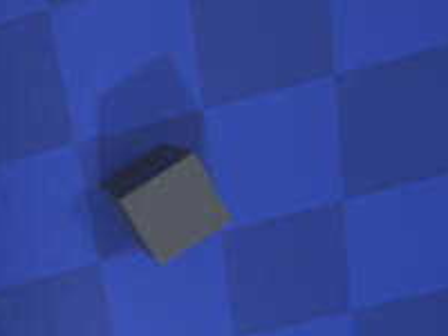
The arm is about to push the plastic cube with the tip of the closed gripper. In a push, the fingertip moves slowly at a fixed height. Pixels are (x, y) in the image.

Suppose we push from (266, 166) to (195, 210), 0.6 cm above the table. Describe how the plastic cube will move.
It slides, and turns clockwise by about 35° (seen from above).
